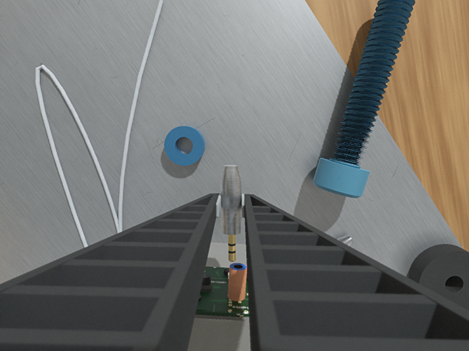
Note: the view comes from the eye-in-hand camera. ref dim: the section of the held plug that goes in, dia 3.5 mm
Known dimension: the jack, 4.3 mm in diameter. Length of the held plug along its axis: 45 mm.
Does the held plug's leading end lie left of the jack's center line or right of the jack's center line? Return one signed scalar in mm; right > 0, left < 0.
-3
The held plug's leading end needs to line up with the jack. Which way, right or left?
Right
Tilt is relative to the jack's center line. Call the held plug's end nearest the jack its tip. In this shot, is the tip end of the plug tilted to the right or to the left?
It's tilted to the right.
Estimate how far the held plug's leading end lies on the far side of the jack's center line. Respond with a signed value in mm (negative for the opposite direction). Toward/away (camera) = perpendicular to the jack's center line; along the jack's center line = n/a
1
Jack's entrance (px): [238, 266]
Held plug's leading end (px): [232, 260]
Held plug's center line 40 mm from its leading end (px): [231, 176]
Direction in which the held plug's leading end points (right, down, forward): [0.01, 0.99, 0.12]
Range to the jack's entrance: 15.0 cm
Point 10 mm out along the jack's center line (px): [239, 246]
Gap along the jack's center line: 2 mm
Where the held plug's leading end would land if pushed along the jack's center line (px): [231, 265]
